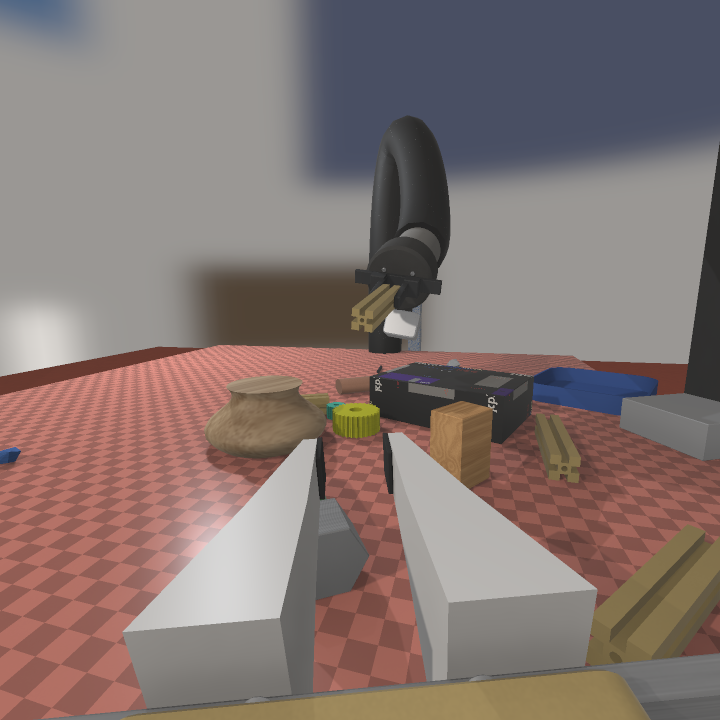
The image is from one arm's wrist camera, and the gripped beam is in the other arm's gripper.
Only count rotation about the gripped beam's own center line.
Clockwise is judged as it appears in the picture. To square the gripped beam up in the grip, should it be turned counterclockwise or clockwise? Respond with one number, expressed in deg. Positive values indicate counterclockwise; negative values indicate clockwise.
-1
